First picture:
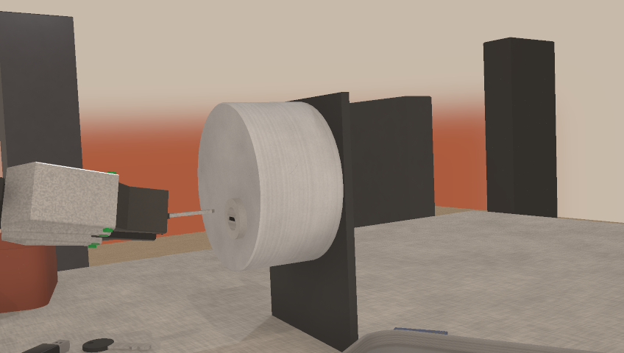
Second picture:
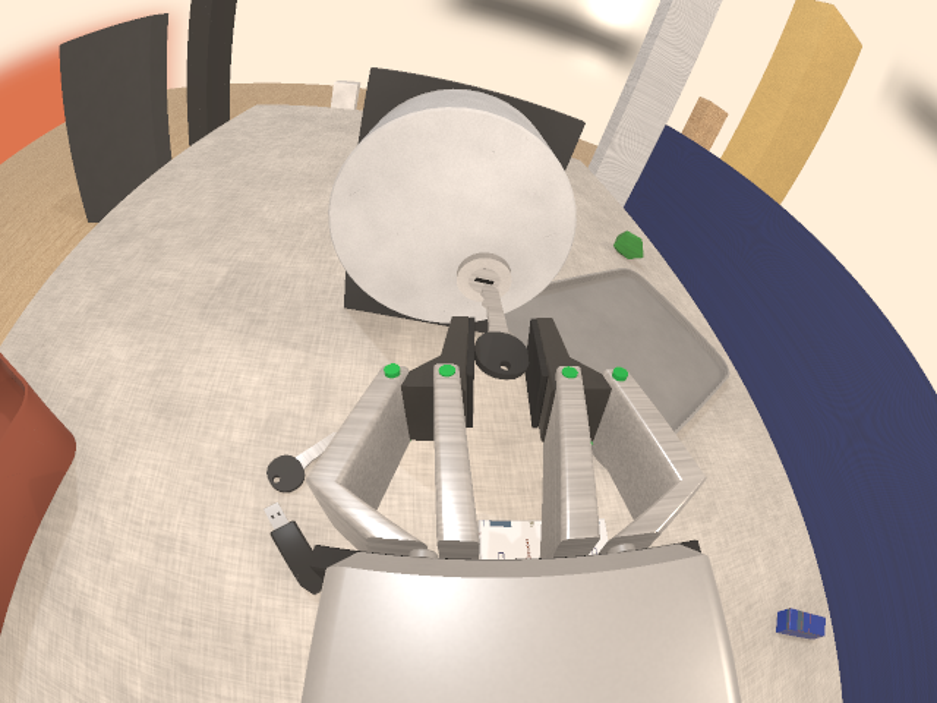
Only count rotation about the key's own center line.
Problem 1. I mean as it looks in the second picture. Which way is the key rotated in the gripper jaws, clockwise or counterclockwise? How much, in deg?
Clockwise, 12°
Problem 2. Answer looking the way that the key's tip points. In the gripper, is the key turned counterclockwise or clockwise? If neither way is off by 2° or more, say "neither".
Clockwise
